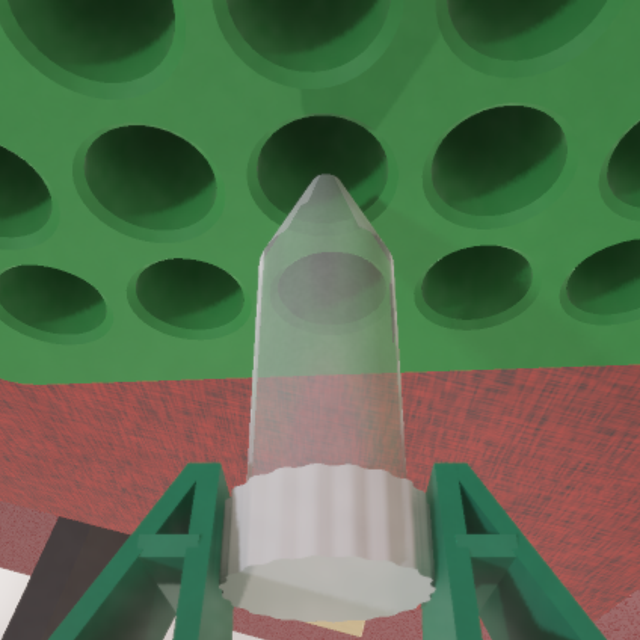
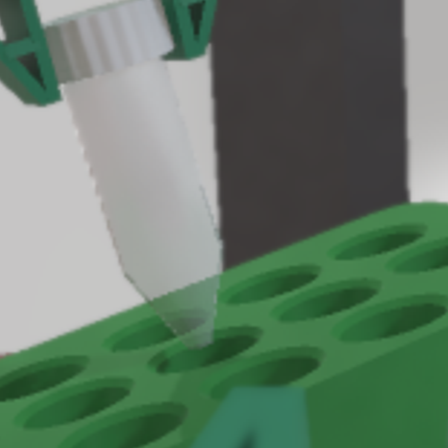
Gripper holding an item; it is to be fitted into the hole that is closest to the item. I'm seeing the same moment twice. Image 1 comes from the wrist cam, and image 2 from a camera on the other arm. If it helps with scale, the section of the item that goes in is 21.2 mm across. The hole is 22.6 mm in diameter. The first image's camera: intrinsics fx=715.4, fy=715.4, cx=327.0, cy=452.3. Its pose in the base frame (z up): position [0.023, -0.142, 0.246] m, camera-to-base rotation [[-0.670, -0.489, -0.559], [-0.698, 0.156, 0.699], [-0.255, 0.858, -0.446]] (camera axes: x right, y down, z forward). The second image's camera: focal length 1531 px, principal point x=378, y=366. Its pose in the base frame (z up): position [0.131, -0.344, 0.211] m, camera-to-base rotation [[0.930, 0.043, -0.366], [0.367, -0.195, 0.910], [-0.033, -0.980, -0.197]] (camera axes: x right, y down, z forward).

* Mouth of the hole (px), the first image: x=322, y=180
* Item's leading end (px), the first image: x=326, y=186
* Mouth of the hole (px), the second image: x=204, y=349
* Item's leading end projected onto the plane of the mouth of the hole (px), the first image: x=326, y=181
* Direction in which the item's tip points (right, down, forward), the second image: [0.26, 0.91, 0.31]

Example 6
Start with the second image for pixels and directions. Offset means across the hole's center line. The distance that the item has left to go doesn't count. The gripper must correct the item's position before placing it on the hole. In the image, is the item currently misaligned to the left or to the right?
To the left
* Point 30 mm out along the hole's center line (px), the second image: x=162, y=214
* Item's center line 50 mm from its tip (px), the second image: x=126, y=114
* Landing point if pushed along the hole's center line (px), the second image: x=201, y=349
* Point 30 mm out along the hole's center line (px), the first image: x=321, y=319
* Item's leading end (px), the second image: x=200, y=344
